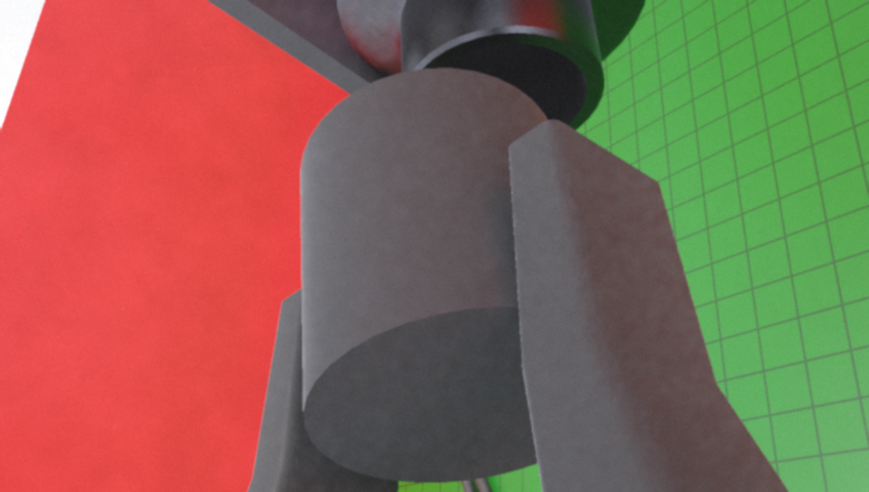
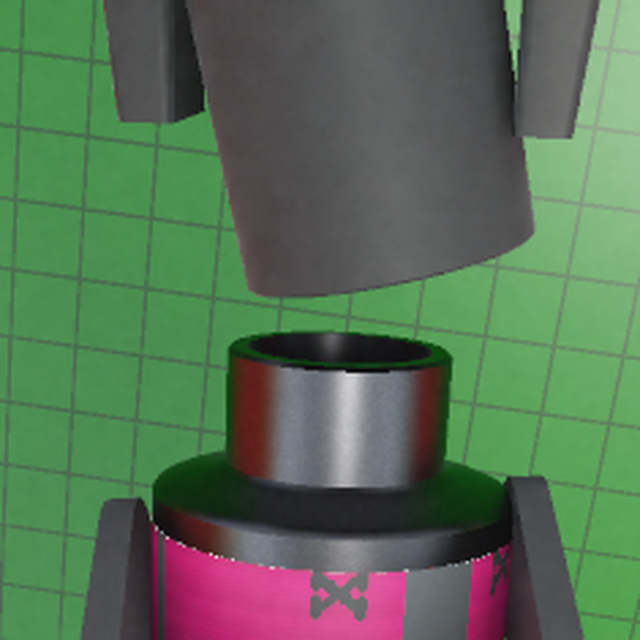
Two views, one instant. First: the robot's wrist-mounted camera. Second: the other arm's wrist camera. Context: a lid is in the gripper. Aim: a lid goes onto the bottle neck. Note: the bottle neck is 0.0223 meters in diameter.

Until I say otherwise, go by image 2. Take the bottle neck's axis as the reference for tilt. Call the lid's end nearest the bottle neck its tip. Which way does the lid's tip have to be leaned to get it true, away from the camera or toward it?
Toward

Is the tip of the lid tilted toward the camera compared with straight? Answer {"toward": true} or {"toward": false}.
{"toward": false}

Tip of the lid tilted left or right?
Right

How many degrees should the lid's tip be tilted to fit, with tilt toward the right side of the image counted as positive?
-14°

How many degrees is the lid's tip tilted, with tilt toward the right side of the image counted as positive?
14°

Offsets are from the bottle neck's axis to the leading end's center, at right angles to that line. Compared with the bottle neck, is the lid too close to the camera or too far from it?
Too close

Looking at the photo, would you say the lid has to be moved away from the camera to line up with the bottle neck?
Yes

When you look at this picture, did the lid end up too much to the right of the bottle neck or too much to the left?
right

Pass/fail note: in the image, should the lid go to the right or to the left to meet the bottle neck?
To the left

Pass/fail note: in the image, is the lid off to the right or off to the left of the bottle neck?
Off to the right
